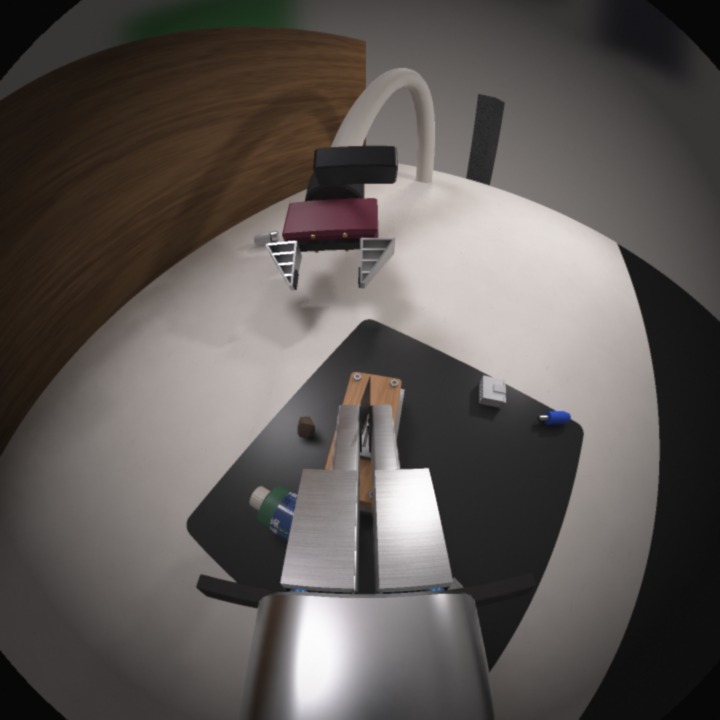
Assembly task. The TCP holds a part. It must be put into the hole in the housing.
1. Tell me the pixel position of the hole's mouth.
[366, 436]
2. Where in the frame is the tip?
[366, 424]
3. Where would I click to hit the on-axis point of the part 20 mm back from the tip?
[366, 410]
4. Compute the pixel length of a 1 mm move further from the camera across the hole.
1.4
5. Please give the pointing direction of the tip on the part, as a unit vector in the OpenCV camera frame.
[0.02, 0.56, 0.83]
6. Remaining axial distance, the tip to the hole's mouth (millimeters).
17.9 mm
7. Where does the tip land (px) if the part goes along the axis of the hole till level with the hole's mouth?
[366, 435]
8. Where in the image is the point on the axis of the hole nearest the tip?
[366, 424]
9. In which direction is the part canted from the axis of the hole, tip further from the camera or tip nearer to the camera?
Further
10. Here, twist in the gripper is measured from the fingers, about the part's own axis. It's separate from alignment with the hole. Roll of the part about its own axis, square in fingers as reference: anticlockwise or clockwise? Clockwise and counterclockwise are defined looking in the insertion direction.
Clockwise
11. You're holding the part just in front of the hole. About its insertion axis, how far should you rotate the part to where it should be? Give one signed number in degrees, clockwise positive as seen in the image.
-6°
